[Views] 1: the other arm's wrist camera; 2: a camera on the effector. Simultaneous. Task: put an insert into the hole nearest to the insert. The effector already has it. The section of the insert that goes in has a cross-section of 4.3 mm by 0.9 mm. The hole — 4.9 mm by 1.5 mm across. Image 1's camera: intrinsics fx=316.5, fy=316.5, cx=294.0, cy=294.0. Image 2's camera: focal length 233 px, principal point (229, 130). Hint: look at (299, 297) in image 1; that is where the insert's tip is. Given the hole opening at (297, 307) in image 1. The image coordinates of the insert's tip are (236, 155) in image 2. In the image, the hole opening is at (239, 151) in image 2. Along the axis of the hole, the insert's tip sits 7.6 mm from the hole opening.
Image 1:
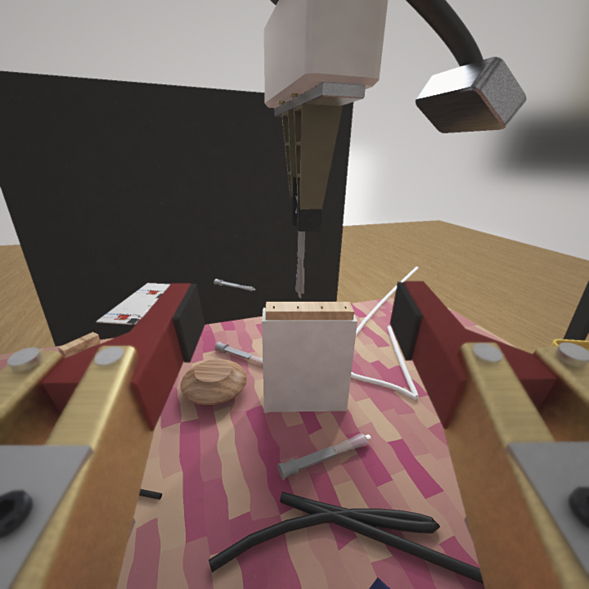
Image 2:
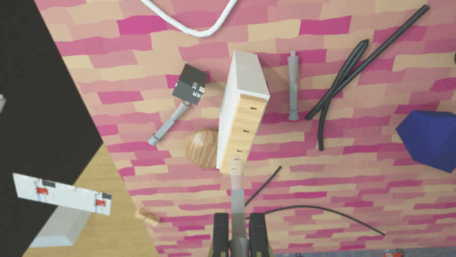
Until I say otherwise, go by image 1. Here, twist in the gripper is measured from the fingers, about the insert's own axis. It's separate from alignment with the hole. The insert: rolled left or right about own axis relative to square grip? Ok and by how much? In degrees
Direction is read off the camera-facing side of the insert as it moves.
Hard to tell from this view: probably between 26° left and 19° right. I'd look again from closer, or from another side.

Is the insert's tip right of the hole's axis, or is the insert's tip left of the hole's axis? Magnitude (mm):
Right, 1 mm

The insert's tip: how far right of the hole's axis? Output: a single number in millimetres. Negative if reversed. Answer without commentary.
1

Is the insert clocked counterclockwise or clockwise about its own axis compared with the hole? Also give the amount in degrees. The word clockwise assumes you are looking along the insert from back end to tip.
Unclear from this view: probably between 9° clockwise and 36° counterclockwise. I'd look again from closer, or from another side.
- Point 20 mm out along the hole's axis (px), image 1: (298, 285)
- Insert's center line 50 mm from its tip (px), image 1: (301, 237)
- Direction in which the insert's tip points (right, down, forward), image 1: [-0.02, 0.91, 0.41]
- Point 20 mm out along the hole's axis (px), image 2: (240, 169)
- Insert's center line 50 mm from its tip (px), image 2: (238, 211)
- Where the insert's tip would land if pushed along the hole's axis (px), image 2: (236, 149)
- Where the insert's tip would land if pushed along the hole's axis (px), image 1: (299, 305)

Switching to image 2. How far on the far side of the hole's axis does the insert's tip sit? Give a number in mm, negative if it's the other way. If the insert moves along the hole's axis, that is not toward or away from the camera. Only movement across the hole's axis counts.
-2

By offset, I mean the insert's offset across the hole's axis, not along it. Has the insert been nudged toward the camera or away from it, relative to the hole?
Toward it
